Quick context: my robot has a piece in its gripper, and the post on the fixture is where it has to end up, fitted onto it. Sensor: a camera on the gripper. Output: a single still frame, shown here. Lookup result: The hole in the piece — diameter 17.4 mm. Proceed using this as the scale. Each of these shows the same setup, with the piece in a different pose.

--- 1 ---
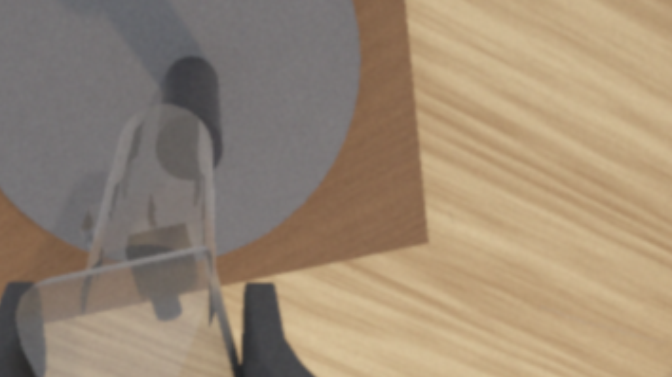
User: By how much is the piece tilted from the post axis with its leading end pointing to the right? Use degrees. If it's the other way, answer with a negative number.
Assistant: 0

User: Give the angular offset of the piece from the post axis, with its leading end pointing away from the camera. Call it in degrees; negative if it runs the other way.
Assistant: -2

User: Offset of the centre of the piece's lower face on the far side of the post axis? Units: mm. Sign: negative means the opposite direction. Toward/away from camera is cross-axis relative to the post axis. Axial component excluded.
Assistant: 0.6
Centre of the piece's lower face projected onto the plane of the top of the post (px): [165, 149]

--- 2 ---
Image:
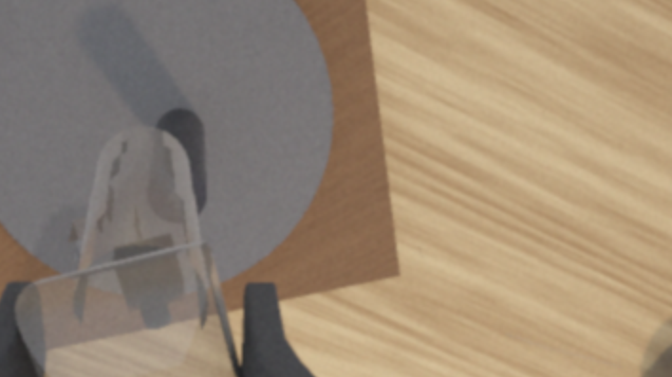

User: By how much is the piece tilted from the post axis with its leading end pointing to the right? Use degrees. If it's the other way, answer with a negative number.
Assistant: -3

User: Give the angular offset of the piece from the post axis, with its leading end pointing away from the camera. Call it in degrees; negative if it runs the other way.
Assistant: 1

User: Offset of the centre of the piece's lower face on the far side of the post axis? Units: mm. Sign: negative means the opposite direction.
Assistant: -11.4
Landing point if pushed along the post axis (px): [146, 150]

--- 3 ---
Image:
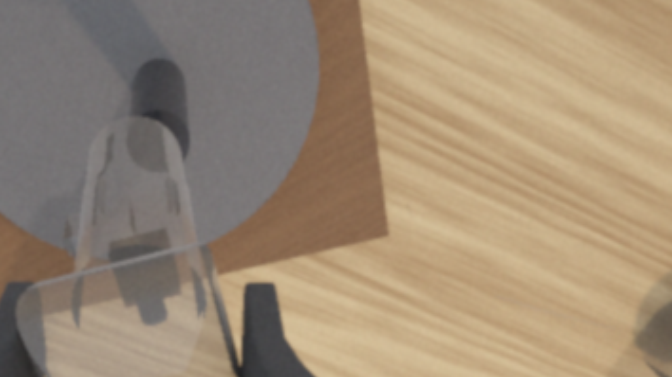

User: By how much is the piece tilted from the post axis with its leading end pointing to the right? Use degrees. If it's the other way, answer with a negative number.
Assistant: -2

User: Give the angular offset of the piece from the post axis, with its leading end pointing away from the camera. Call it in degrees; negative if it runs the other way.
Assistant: -1

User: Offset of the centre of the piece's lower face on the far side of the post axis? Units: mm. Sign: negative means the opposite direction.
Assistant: 1.4
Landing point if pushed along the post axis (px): [136, 146]

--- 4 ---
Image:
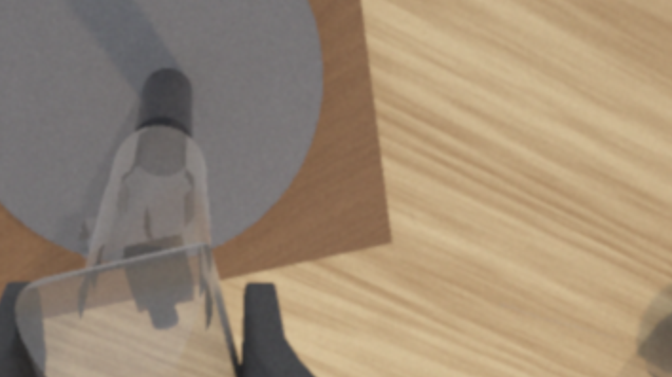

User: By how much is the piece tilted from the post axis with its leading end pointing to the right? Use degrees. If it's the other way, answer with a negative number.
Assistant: 0

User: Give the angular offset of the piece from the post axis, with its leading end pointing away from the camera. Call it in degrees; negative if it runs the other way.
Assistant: 0

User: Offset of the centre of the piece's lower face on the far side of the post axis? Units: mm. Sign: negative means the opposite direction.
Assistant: 0.0
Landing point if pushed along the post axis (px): [162, 147]

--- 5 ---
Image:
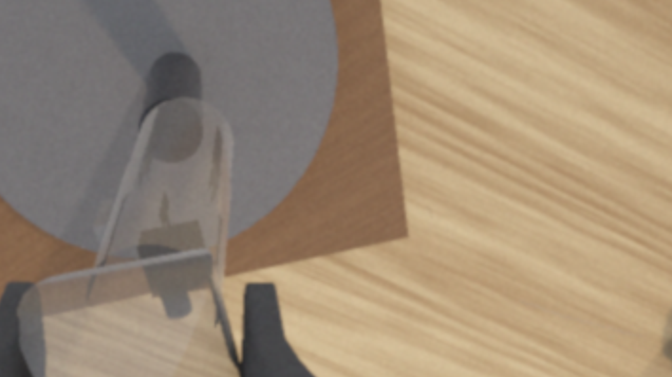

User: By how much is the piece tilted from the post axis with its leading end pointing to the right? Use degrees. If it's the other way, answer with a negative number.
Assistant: 4

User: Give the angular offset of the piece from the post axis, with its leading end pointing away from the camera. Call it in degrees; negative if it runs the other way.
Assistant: -6
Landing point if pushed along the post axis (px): [186, 132]
